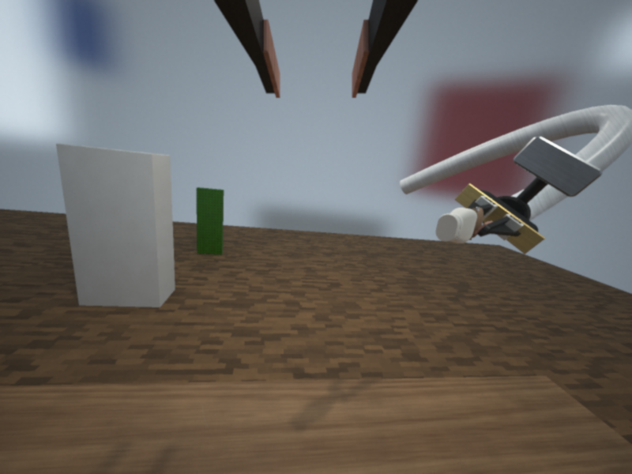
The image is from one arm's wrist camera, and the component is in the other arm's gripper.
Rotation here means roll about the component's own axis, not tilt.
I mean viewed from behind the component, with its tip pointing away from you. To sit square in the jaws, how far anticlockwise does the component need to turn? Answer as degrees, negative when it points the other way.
29
